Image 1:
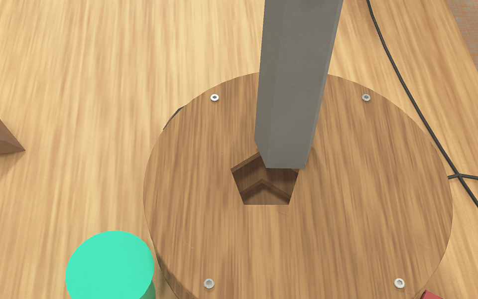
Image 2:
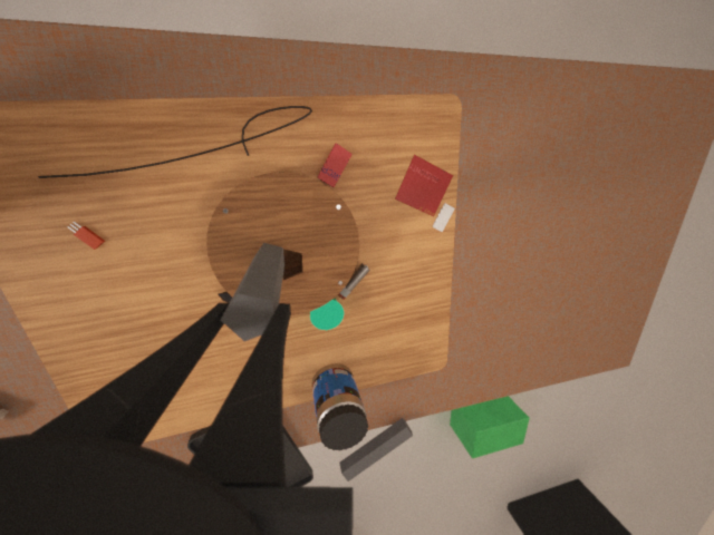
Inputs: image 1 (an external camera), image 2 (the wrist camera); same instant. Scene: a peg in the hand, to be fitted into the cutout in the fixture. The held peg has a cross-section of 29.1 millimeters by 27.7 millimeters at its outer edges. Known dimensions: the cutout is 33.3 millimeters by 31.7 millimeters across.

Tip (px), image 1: (284, 147)

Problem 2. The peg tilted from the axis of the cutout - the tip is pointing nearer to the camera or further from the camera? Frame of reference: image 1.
Nearer

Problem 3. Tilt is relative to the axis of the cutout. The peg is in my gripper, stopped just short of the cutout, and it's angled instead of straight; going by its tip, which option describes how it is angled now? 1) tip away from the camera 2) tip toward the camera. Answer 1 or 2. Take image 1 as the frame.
2
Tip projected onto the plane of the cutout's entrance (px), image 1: (283, 151)
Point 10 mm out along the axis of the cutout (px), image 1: (266, 166)
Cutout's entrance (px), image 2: (288, 264)
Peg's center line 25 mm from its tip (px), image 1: (289, 113)
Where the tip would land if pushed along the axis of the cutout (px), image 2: (270, 256)
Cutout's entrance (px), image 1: (265, 178)
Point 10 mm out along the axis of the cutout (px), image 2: (288, 267)
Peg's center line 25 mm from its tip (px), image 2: (267, 264)
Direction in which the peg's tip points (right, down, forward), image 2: [-0.20, -0.30, 0.93]

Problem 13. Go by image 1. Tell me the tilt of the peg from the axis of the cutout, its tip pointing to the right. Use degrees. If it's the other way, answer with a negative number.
-1

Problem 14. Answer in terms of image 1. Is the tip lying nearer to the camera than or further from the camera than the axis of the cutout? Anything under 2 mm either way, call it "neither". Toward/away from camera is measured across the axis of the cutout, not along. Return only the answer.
Further
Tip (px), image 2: (270, 257)
